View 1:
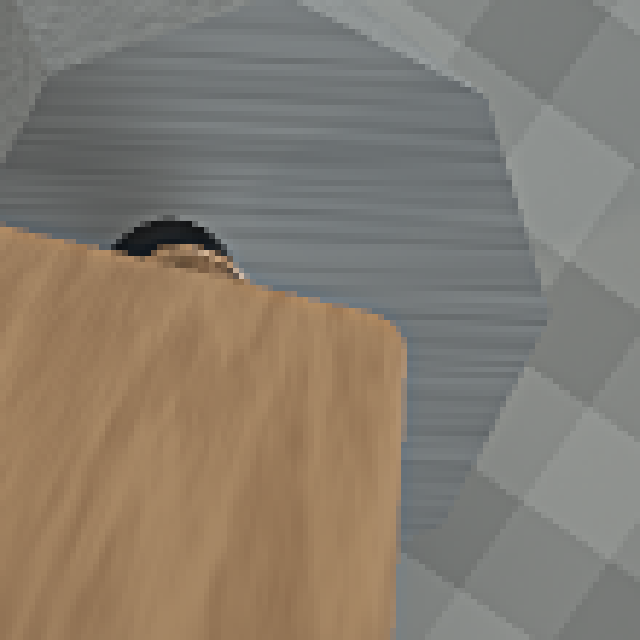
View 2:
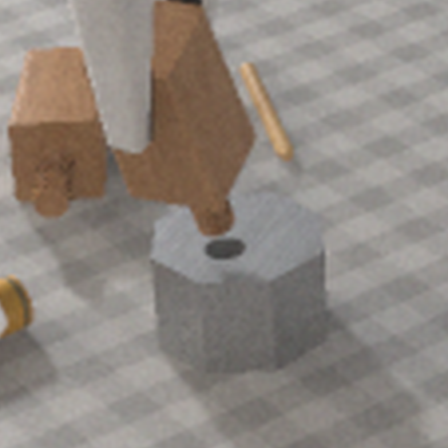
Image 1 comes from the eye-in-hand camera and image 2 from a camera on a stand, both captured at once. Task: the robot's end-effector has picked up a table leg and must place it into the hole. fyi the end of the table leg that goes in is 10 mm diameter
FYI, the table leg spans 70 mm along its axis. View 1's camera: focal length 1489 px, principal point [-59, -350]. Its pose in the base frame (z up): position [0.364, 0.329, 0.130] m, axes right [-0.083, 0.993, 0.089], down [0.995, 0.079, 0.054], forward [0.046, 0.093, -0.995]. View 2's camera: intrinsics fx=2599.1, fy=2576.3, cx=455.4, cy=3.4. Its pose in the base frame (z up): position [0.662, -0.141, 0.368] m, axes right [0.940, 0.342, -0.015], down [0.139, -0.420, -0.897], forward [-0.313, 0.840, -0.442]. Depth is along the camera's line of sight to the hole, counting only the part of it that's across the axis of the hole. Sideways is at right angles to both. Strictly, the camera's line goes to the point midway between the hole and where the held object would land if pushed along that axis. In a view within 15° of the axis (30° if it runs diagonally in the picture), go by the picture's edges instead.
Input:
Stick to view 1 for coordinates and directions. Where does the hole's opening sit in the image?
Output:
[166, 290]
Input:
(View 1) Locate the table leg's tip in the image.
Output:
[193, 316]
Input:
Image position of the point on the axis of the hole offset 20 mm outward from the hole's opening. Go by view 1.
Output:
[247, 452]
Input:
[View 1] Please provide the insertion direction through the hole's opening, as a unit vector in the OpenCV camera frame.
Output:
[-0.09, -0.05, 0.99]
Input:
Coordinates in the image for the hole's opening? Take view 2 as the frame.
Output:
[224, 248]
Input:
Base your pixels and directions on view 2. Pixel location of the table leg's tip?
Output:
[216, 222]
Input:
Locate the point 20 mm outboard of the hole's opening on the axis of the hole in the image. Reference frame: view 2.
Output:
[220, 179]
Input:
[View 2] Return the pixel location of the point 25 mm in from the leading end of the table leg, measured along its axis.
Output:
[191, 159]
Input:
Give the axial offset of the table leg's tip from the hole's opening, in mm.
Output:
7.3
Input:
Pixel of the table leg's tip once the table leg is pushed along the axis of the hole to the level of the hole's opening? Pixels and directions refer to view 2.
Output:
[218, 247]
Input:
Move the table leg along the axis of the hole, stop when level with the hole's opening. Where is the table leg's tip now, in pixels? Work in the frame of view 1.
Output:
[167, 266]
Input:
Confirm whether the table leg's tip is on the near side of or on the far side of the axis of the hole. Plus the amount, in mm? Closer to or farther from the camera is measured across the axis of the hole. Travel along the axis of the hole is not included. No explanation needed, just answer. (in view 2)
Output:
0.7 mm to the far side
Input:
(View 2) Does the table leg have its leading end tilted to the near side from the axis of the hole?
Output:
No
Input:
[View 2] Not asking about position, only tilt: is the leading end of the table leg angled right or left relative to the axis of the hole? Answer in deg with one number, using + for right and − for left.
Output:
+12
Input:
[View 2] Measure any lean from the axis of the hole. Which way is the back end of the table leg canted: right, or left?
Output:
It's canted left.
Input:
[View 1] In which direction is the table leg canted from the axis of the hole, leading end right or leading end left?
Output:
Right
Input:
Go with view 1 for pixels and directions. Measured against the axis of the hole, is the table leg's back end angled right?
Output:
No
